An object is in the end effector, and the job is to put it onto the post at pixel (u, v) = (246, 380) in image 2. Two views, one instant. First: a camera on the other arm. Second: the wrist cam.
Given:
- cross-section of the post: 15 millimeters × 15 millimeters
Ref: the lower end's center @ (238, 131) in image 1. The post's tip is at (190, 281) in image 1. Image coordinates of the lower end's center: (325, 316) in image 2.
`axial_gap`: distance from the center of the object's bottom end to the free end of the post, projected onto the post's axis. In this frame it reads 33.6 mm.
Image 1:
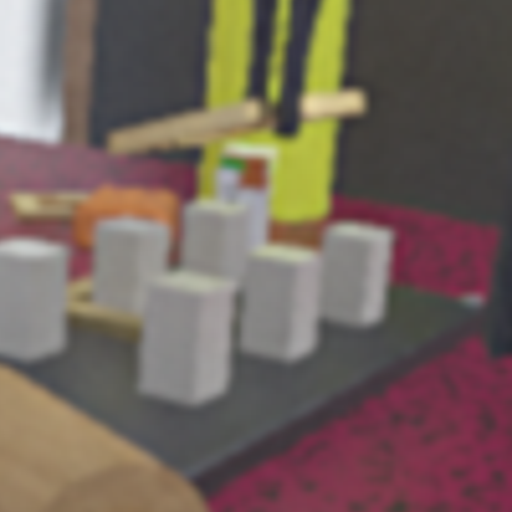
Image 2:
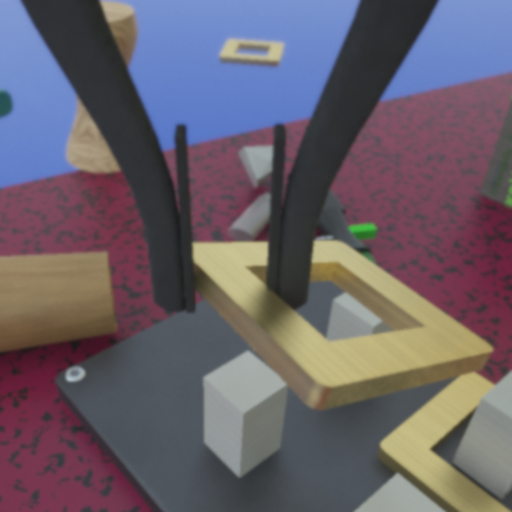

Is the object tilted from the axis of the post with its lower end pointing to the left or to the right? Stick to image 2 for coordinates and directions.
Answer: left

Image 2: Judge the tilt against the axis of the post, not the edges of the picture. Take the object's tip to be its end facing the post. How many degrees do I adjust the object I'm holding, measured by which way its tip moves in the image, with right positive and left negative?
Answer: 11.5°

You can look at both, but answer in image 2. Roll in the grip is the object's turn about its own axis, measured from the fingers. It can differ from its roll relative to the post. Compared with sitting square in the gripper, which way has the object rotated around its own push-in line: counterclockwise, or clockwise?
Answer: It has rotated counterclockwise, by 32.8 degrees.

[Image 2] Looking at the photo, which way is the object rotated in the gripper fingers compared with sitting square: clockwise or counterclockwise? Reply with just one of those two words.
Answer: counterclockwise
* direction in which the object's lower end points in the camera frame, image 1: [0.18, 0.98, 0.13]
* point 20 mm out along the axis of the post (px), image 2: (249, 320)

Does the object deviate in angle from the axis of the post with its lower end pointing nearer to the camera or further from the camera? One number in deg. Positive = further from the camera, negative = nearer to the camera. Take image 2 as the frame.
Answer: -12.9

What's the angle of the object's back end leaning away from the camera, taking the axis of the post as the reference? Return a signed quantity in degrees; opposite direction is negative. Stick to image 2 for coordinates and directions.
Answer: 12.9
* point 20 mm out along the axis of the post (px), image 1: (197, 196)
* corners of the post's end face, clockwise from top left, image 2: (203, 377), (248, 350), (288, 383), (243, 413)

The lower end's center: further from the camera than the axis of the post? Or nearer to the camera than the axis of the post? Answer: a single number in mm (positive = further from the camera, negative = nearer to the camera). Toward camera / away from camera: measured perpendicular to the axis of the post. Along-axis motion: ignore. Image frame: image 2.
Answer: -11.9

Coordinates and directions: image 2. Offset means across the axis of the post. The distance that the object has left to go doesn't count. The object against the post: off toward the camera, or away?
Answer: toward the camera
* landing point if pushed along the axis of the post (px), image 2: (306, 426)
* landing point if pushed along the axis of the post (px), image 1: (227, 268)

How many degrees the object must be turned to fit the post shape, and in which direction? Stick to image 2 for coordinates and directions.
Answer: 9.3° counterclockwise

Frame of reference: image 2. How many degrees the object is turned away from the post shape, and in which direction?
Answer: 9.3° clockwise
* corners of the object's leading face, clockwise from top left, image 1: (107, 155), (254, 122), (366, 110), (225, 139)
